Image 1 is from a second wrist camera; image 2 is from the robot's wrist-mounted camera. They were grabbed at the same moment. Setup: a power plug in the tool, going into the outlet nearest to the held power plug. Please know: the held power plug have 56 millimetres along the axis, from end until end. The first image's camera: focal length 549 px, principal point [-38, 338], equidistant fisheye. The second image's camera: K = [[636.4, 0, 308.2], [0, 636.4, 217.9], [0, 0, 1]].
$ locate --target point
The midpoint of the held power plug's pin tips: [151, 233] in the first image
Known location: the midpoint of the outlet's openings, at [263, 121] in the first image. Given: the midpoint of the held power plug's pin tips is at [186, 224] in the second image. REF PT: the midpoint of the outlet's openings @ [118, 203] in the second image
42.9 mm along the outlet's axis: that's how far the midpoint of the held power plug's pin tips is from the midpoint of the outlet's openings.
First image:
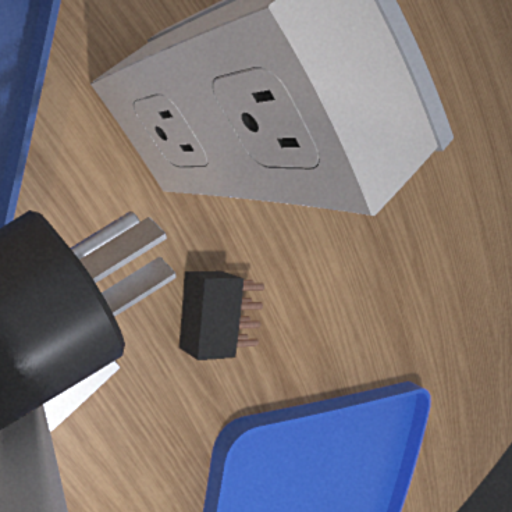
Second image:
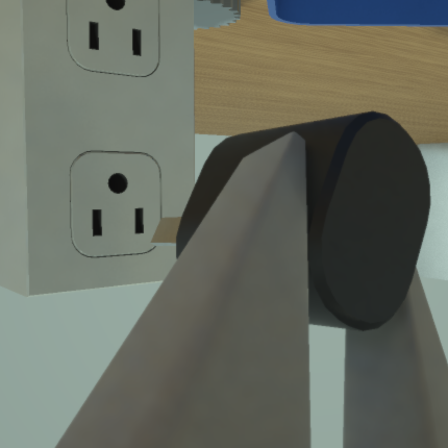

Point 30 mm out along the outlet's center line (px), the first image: [179, 188]
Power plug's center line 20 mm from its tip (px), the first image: [74, 281]
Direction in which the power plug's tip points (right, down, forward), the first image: [0.84, -0.52, -0.13]
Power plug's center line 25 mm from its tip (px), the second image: [259, 222]
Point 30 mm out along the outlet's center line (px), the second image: [170, 207]
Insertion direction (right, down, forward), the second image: [-0.66, -0.05, 0.75]
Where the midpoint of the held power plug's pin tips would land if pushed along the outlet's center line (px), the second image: [109, 216]
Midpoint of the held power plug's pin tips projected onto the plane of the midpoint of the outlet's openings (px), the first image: [277, 130]

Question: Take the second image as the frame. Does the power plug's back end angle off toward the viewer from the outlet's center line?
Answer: No

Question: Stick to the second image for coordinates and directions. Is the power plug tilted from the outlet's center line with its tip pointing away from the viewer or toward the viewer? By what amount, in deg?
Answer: Toward, 5°

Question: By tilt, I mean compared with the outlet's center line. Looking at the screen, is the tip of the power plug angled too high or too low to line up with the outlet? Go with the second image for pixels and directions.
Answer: Too low

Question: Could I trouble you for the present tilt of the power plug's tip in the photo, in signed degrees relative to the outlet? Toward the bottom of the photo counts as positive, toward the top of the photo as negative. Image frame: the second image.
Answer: +4°

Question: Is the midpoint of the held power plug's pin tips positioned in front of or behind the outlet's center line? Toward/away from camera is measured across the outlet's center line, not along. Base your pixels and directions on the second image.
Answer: In front

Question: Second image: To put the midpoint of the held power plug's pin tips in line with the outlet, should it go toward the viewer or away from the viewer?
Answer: Away

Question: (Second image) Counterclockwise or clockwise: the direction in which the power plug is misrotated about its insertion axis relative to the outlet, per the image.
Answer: clockwise

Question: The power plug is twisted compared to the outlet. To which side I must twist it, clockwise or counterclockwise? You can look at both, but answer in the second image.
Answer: Counterclockwise

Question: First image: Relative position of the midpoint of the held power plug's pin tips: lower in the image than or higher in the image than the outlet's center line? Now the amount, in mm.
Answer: Lower, 3.8 mm

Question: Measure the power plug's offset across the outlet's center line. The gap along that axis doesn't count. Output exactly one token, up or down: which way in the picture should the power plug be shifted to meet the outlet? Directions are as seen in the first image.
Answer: up
